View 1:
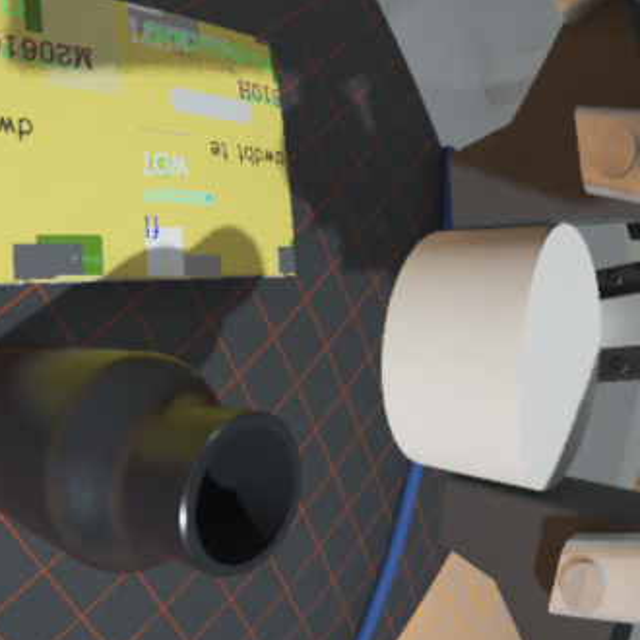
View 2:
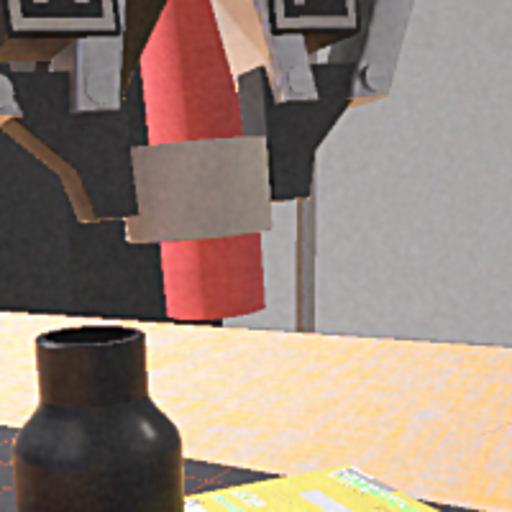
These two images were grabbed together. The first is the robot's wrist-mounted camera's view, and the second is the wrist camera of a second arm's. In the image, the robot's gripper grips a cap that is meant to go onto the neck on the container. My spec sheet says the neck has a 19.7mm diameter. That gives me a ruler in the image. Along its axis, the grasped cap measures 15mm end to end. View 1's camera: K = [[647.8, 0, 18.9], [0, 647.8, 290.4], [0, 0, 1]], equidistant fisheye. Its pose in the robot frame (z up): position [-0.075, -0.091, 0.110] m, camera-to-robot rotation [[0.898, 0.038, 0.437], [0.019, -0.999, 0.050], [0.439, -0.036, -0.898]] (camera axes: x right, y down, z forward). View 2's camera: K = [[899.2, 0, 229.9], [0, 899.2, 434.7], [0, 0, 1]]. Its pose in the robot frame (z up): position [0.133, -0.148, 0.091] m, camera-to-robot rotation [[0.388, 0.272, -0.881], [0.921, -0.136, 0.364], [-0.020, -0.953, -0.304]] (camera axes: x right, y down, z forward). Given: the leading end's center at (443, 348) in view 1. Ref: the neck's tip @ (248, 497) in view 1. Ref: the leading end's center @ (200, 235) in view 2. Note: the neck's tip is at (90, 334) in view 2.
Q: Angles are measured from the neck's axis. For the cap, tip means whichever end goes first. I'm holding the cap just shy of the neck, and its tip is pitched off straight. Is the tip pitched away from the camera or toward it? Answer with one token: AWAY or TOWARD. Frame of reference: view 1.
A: AWAY
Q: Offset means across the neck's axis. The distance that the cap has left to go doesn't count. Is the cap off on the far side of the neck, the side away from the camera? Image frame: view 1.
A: Yes
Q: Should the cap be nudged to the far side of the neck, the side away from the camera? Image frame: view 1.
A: No
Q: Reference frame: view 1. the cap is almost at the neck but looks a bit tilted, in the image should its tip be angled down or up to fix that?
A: its tip should be angled down.
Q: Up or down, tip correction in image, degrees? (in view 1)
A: Down 3.2°
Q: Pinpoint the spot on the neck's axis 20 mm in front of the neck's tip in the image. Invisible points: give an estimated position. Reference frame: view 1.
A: (399, 537)
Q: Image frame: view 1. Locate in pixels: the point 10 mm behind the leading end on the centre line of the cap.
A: (526, 355)
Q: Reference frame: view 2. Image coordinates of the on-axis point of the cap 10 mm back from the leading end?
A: (194, 173)
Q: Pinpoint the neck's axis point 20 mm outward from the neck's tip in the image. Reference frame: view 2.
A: (82, 219)
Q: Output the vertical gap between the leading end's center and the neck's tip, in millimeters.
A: 17 mm
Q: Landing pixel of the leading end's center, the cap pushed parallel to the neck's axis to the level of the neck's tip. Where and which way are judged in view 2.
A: (203, 337)
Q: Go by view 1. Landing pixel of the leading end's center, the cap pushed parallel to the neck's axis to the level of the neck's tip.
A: (320, 345)
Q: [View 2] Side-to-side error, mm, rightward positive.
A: 20 mm
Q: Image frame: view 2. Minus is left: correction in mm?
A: -20 mm
